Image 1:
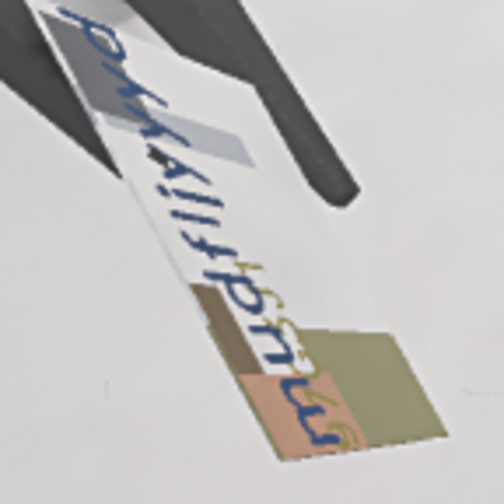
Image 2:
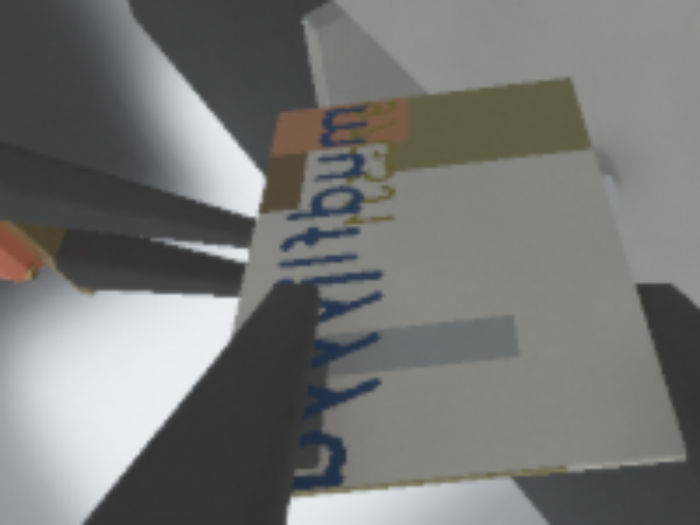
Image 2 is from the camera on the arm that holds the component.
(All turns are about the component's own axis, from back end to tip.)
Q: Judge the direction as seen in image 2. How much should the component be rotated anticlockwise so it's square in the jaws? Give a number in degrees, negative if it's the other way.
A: -7.9
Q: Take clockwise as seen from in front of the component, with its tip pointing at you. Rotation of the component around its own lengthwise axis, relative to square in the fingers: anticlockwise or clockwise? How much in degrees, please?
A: clockwise, 7.9°
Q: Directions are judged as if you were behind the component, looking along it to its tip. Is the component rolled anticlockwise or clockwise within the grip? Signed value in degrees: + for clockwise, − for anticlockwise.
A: -7.9
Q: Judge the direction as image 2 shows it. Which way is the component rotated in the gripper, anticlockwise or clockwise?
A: anticlockwise
